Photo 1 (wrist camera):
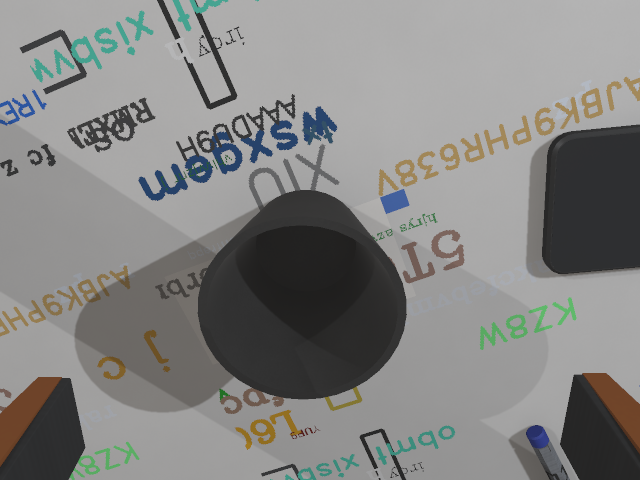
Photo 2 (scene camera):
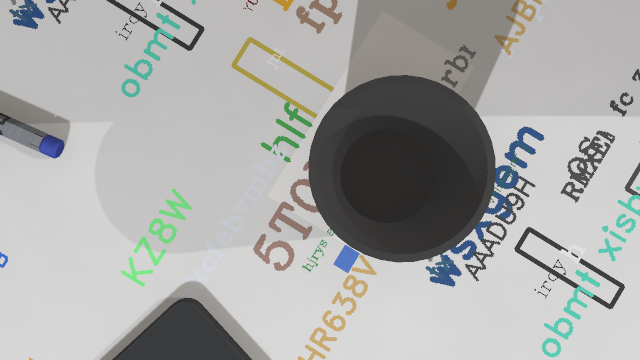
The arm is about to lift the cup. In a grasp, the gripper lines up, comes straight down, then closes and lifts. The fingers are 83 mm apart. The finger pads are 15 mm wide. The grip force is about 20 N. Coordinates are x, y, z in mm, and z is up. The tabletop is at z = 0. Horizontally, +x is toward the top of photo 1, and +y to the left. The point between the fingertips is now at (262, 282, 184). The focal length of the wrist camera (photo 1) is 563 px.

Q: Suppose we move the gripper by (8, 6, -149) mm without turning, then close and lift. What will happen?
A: The fingers miss it, and close on air.

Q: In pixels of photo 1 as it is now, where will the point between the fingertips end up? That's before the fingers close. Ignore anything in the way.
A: (305, 152)

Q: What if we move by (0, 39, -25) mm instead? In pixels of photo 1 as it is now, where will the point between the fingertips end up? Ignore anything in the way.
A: (134, 333)

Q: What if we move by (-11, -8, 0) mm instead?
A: (364, 461)
